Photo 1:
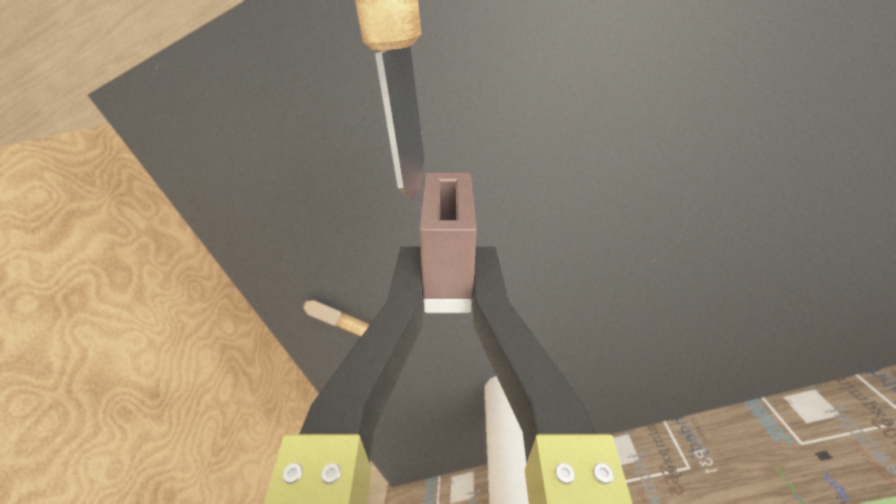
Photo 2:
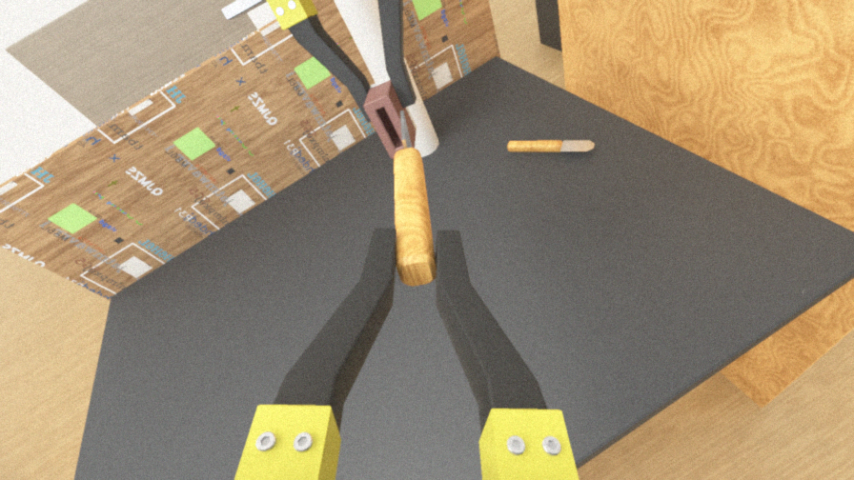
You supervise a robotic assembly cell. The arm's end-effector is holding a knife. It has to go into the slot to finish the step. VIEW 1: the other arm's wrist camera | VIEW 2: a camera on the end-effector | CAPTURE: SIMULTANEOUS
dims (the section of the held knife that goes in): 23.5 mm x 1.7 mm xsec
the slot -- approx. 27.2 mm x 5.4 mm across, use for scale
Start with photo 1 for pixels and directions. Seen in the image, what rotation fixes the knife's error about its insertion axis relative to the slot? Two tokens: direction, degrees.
anticlockwise 12

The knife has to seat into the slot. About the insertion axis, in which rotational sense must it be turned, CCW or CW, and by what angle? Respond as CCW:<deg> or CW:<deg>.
CCW:12

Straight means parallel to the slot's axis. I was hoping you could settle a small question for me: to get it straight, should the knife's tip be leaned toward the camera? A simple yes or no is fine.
No

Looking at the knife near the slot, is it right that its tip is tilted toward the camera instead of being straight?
Yes

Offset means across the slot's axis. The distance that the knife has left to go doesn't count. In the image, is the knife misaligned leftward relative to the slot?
Yes

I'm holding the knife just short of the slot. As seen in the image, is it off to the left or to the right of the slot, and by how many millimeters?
To the left, 10.8 mm

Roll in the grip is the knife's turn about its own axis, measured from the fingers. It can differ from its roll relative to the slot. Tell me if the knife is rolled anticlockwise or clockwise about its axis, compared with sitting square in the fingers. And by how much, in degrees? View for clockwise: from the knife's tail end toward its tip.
anticlockwise, 13°
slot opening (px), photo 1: x=447, y=197
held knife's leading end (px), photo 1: x=415, y=194
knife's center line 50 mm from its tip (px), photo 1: x=390, y=21
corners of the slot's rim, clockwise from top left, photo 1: x=440, y=179, x=455, y=179, x=456, y=219, x=439, y=219
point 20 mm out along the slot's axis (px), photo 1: x=447, y=139
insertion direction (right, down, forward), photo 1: [0.00, 0.81, 0.59]
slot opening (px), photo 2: x=389, y=129
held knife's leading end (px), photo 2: x=405, y=123
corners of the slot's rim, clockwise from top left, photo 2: x=375, y=110, x=383, y=107, x=403, y=146, x=395, y=149
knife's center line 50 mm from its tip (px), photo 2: x=409, y=165
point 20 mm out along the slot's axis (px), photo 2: x=386, y=144
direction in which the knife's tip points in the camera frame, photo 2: [-0.07, -0.66, 0.75]
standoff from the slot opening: 1.0 mm
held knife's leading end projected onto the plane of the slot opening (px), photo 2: x=405, y=123
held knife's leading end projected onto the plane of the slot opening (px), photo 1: x=415, y=197
